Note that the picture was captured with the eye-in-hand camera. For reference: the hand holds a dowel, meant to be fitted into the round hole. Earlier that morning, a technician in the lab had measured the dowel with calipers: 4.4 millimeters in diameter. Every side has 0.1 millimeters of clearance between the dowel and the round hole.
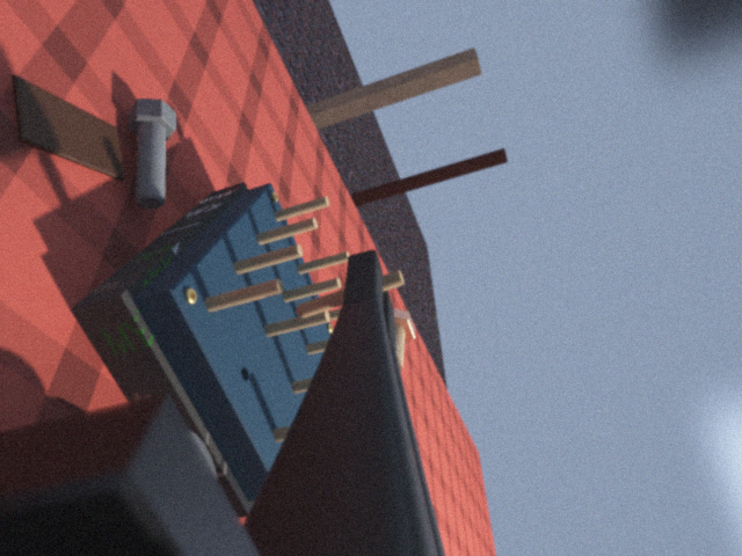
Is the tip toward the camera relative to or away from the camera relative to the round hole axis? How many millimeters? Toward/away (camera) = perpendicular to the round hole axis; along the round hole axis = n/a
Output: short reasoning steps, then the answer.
Tip at x=297, y=312, round hole at x=245, y=373
Gap along the axis ≈ 25.5 mm
Pushed straight in, it lands at x=222, y=331
Its miss has a component of 13.2 px toward the camera
Scale that way ≈ 1.57 px/mm
Offset = 13.2 / 1.57 = 8.4 mm
Final answer: Toward, 8.4 mm

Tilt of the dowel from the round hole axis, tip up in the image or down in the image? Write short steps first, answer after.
Tip at x=297, y=312
30 mm back along its center line: x=390, y=280
If it were straight, that would be at x=392, y=288
The difference has a component of 8.1 px up in the image
At about 3.46 px/mm, that's 8.1 / 3.46 = 2.3 mm
Its rear end leans asin(2.3 / 30) = 4° that way, so its tip points down in the image
Final answer: Down

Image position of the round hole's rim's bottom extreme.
x=246, y=380

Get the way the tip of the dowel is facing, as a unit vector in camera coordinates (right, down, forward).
[-0.93, 0.32, 0.18]

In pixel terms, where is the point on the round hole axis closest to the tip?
x=317, y=356
